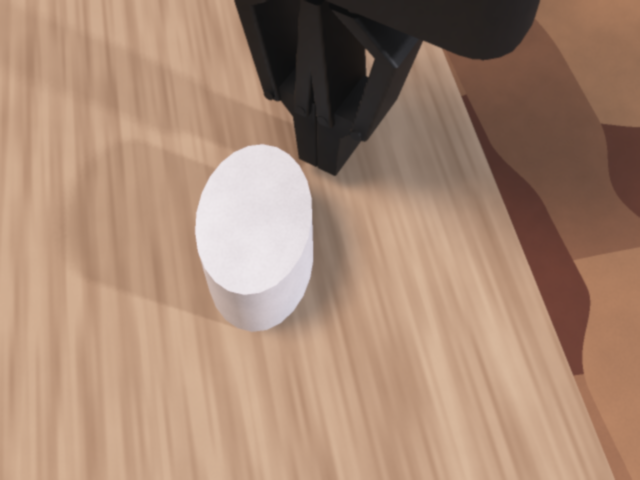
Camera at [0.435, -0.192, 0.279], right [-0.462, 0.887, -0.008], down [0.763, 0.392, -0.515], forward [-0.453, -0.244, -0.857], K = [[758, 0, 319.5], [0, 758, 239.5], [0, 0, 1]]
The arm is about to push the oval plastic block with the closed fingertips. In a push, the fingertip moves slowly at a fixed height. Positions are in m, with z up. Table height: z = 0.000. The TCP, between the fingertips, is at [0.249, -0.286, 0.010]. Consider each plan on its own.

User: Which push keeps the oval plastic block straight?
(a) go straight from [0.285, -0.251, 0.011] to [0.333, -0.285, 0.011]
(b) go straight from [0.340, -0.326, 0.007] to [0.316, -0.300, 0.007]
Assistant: (b)

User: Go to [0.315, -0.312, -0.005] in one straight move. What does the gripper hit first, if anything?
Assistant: The oval plastic block

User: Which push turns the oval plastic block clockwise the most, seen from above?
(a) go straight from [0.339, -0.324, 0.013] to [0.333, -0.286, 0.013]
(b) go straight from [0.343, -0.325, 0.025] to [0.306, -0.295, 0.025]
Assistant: (b)

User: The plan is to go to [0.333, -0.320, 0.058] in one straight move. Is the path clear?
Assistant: No

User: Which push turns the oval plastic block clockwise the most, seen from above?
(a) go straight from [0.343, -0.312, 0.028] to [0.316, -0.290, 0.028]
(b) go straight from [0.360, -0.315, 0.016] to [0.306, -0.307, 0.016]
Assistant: (b)

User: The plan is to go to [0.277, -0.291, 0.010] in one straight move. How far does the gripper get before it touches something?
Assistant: About 0.015 m
